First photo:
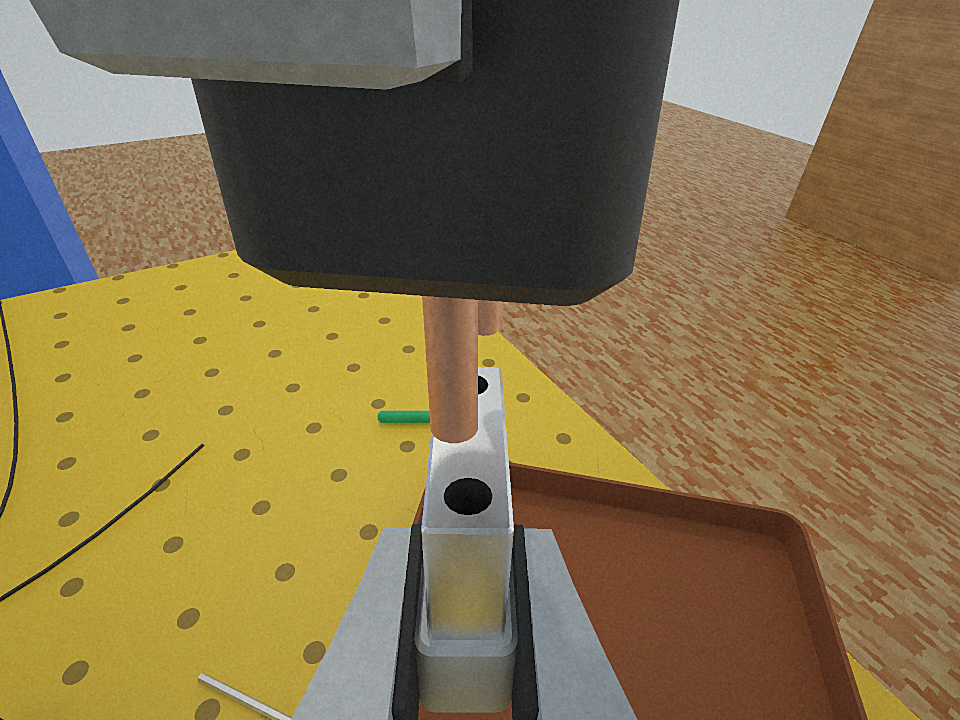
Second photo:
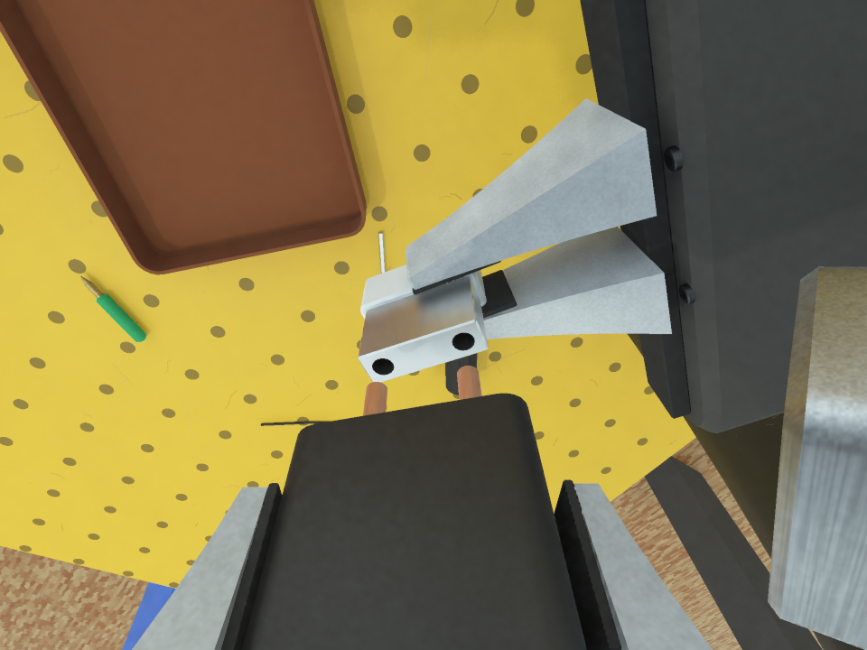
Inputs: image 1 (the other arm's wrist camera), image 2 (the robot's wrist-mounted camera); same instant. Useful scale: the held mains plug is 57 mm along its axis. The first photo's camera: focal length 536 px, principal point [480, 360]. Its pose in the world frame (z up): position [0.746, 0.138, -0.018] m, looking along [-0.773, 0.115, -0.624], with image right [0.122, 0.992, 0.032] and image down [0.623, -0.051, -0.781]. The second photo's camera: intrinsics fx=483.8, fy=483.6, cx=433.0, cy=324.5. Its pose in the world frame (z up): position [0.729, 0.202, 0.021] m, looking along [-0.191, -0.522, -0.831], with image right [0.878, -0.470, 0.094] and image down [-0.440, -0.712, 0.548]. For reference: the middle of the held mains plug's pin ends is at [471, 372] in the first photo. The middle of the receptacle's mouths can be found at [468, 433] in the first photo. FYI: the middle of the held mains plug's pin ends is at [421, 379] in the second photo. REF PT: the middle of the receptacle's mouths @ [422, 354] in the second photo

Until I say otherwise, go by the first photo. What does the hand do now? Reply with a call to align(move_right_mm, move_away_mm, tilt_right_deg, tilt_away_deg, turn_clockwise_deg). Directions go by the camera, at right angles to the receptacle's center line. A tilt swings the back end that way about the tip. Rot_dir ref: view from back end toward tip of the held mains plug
align(-0.2, 0.0, 1, 0, -9)

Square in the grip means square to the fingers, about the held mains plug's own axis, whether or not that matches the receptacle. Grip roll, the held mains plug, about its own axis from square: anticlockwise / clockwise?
anticlockwise
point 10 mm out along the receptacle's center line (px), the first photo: [469, 360]
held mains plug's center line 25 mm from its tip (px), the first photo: [469, 119]
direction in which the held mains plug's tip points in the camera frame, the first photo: [0.00, 0.83, 0.55]
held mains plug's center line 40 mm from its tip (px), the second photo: [422, 579]
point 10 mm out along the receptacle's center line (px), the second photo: [422, 385]
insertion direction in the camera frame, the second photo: [-0.01, -0.59, 0.81]
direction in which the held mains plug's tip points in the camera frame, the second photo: [-0.02, -0.60, 0.80]
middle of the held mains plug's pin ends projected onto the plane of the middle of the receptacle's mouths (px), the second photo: [422, 353]
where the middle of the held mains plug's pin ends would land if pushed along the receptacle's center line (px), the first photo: [470, 433]
